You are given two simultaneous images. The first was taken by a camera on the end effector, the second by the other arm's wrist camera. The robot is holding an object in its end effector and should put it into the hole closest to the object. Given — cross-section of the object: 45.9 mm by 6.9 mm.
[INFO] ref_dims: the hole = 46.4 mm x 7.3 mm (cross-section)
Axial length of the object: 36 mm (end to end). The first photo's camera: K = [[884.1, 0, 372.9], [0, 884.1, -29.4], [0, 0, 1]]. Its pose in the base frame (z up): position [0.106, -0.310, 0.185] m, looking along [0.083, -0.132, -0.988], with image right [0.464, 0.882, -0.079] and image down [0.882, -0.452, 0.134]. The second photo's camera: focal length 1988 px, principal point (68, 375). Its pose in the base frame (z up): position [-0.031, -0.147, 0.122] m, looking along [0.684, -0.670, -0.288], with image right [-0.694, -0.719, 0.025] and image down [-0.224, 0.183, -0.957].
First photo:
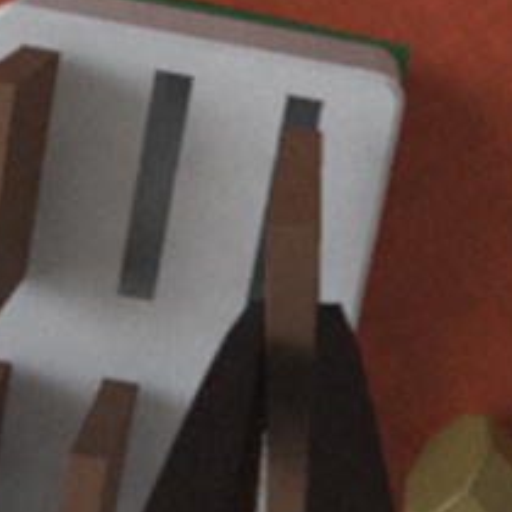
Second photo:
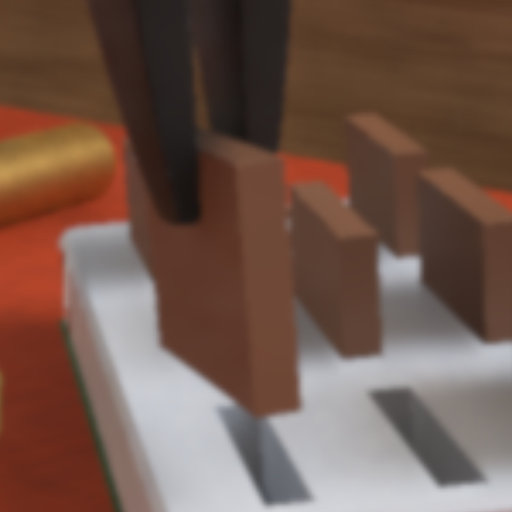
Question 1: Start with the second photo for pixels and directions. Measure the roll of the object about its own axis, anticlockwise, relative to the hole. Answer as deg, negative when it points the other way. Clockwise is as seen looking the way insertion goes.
10
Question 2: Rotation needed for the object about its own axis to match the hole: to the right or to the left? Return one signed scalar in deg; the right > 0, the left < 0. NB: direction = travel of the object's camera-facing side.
-10
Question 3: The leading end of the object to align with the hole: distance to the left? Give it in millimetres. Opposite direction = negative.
-4.7
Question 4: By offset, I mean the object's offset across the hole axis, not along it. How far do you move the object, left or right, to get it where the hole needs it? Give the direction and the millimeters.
4.7 mm right
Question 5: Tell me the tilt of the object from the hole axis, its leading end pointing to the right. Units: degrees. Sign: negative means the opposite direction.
1
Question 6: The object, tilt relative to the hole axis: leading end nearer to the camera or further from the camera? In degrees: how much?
Nearer, 2 degrees
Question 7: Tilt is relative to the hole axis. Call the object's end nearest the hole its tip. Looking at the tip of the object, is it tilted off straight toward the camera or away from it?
Toward
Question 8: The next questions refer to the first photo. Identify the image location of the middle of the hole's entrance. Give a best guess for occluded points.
(283, 211)
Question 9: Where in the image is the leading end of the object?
(301, 250)
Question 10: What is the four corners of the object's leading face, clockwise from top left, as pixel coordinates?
(283, 129), (323, 129), (319, 364), (281, 364)
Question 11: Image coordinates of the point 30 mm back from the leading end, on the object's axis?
(292, 352)
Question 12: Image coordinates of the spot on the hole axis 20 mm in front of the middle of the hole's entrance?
(274, 260)
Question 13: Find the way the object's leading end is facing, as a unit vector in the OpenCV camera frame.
[-0.03, -0.19, 0.98]
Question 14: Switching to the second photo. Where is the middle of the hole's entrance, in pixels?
(261, 450)
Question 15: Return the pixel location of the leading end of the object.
(225, 377)
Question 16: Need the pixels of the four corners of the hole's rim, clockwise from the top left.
(214, 407), (258, 402), (315, 501), (264, 507)
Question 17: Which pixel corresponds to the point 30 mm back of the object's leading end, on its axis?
(209, 181)
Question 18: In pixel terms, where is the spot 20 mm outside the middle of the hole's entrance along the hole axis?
(254, 324)
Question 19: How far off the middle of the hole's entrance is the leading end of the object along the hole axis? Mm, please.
11.9 mm
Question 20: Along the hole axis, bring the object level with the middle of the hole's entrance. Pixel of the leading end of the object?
(230, 451)
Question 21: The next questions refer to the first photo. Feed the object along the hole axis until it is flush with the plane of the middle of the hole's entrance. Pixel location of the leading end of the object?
(305, 221)
